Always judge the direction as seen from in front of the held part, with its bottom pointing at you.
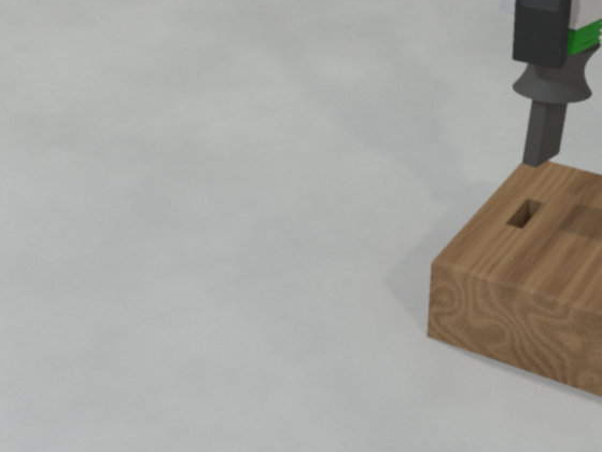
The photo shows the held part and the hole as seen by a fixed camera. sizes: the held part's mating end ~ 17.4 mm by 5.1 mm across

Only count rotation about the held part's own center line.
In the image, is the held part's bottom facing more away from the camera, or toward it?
away
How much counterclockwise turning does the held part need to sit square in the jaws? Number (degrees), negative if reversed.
-7.4
